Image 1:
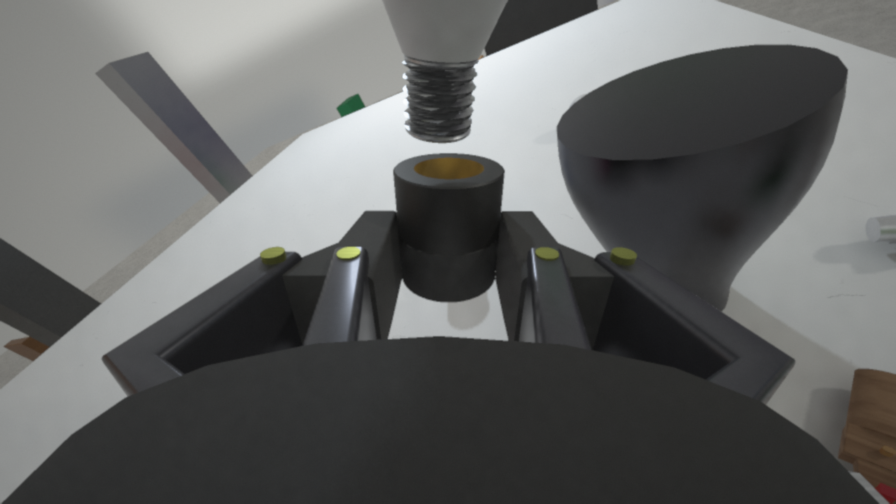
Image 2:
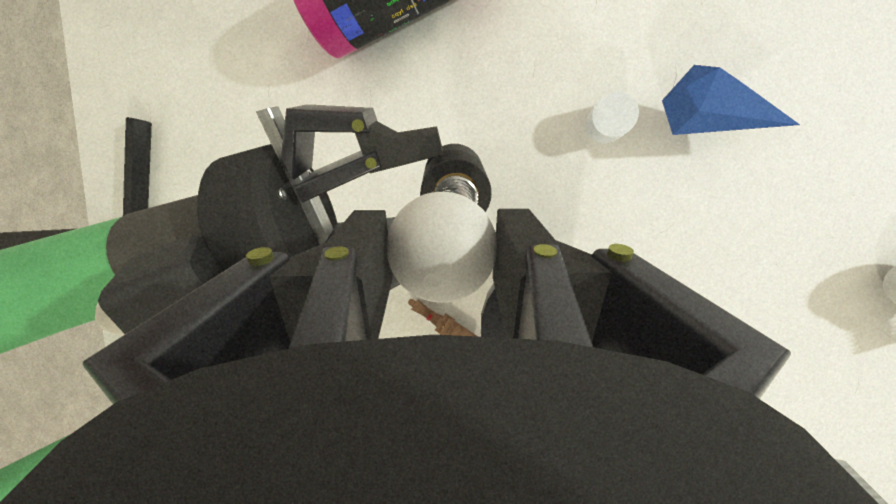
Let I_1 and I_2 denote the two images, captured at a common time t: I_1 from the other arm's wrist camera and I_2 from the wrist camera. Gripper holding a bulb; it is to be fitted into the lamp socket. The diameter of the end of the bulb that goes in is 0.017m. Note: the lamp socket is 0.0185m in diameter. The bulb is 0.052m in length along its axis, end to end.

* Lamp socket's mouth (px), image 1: (448, 167)
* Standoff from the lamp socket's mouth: 9.2 mm
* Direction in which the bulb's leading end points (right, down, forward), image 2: [0.13, -0.55, 0.83]
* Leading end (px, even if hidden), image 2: (456, 195)
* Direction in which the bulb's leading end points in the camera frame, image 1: [-0.06, 0.76, 0.65]
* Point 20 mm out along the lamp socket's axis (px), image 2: (457, 213)

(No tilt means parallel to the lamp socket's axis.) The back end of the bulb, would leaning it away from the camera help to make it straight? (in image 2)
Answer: No

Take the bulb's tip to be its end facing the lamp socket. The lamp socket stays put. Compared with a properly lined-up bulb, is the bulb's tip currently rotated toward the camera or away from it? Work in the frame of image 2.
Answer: The tip is rotated 5° toward the camera.

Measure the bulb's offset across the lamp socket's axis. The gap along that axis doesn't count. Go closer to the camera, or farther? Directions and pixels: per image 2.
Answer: Farther.

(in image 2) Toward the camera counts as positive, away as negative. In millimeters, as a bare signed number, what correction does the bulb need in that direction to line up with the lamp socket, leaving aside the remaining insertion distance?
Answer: -2.8
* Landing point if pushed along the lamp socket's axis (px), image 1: (438, 166)
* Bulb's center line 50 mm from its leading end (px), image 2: (434, 275)
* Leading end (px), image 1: (438, 130)
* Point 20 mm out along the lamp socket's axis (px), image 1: (449, 82)
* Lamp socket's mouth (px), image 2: (455, 195)
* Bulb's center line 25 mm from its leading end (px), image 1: (442, 8)
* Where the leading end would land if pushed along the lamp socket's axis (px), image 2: (455, 188)

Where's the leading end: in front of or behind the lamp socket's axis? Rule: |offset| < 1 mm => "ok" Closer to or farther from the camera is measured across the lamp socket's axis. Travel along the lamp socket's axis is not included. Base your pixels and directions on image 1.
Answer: ok

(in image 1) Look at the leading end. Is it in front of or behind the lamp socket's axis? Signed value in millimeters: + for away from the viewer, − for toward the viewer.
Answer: 0.6

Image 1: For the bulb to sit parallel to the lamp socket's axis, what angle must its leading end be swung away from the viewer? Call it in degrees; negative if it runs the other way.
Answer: -9
